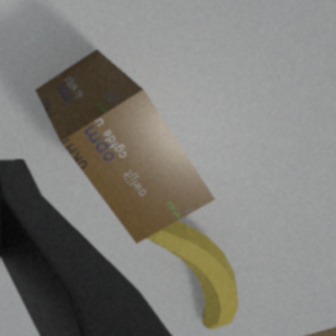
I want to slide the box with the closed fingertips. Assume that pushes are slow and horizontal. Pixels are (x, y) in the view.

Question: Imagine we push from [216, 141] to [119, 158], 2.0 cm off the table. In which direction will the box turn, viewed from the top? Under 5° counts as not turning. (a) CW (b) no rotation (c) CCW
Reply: a
